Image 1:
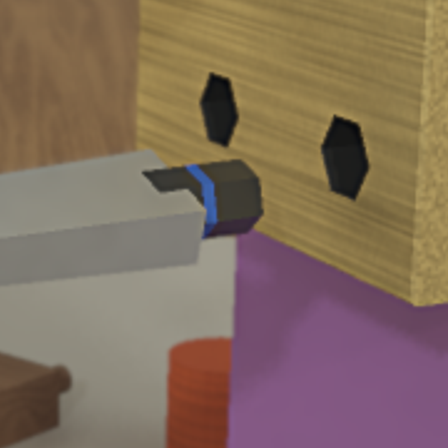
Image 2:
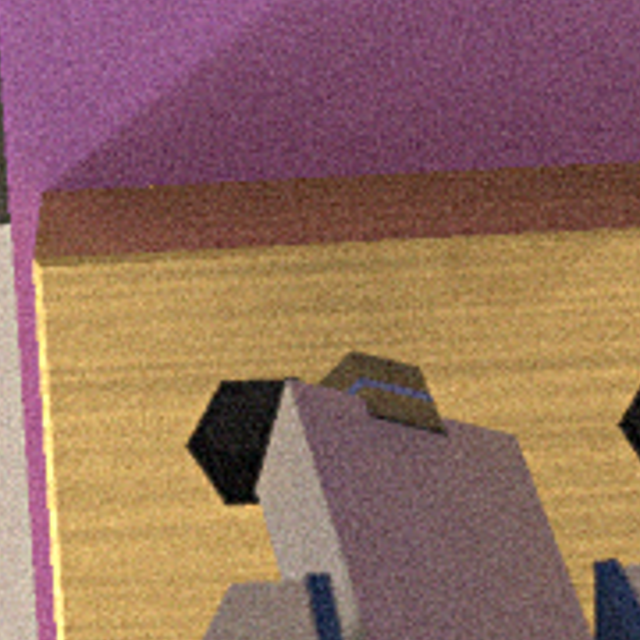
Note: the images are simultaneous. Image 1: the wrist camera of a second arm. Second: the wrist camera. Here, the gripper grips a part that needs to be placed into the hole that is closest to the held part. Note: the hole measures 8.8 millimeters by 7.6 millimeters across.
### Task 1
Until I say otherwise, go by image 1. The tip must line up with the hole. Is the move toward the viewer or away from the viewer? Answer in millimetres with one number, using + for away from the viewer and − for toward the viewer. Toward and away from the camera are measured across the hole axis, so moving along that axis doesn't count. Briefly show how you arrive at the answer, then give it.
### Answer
Image 1: tip at (246, 195), hole at (344, 157)
Image 2: tip at (368, 411), hole at (261, 442)
Let g be the gap along the axis, d the offset away from image 1's camera, and s the offset downward in image 1
s ≈ 2.8 mm
In image 1 it looks 10.1 mm out along the axis: 0.84 g + 0.54 d = 10.1
In image 2 it looks 6.1 mm across the axis (right is positive): 0.99 d - 0.15 s = 6.1
Solving: g = 7.8 mm, d = 6.6 mm
So: -6.6

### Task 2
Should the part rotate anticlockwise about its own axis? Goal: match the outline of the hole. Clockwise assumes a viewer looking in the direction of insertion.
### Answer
yes

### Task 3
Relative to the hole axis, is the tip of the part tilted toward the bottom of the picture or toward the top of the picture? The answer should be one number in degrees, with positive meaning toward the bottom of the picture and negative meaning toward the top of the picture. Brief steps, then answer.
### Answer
Tip at (246, 195)
20 mm back along its center line: (65, 220)
If it were straight, that would be at (65, 214)
The difference has a component of 6.9 px toward the bottom of the picture
At about 10.45 px/mm, that's 6.9 / 10.45 = 0.7 mm
Its tail end leans asin(0.7 / 20) = 2° that way, so its tip points toward the top of the picture
So: -2

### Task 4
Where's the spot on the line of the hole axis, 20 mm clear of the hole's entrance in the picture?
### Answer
(165, 174)

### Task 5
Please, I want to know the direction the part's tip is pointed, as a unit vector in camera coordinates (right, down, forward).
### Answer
[0.90, -0.12, 0.43]

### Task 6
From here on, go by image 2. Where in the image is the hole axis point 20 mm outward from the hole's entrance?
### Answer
(286, 587)

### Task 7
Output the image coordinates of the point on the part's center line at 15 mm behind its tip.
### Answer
(401, 510)

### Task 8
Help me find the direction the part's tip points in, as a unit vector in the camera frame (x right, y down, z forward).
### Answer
[0.01, -0.18, 0.98]

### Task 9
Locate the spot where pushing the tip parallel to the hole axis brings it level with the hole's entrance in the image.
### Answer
(354, 365)

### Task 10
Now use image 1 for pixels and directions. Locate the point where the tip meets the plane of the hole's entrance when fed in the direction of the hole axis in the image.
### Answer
(312, 189)

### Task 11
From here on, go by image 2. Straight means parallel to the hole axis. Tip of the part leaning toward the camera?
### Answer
No

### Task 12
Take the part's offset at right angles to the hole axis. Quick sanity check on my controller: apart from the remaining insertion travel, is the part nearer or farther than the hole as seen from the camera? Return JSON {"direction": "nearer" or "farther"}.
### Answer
{"direction": "nearer"}

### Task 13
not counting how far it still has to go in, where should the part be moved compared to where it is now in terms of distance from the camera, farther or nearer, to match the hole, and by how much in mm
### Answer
farther, 3.4 mm
